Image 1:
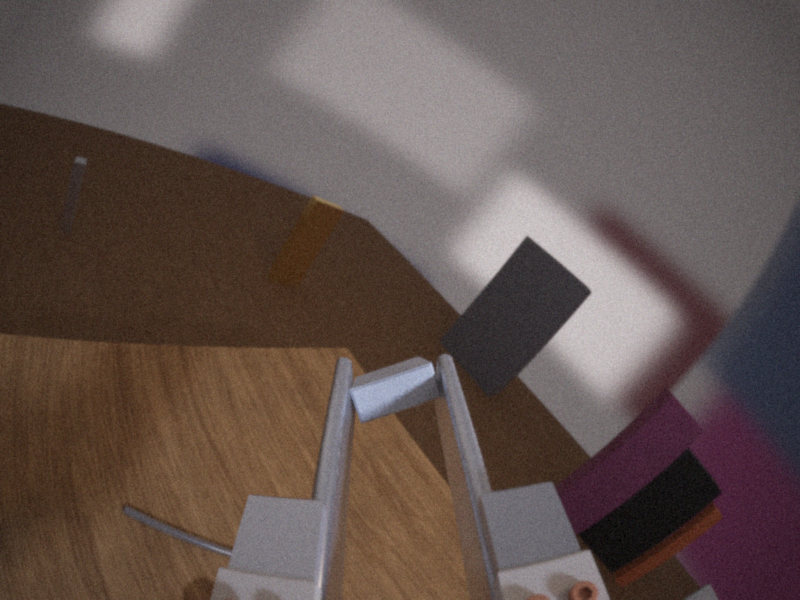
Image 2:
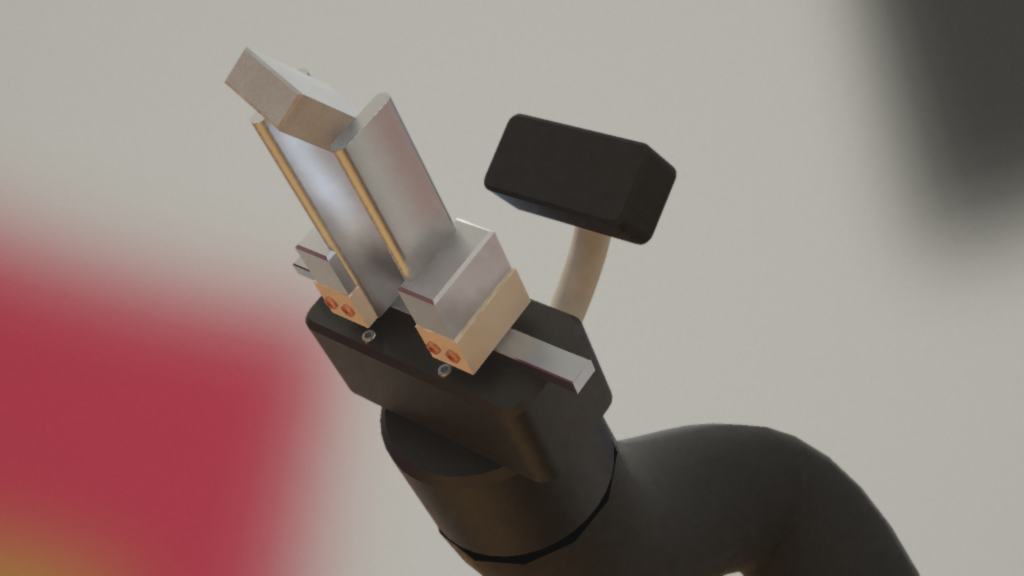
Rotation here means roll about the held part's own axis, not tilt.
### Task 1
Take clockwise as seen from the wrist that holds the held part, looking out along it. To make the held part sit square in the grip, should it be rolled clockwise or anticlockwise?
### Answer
Clockwise
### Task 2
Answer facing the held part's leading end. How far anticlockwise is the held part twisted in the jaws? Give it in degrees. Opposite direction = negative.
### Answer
-16.6
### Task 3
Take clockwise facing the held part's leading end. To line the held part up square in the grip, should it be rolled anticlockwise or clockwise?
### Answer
Anticlockwise
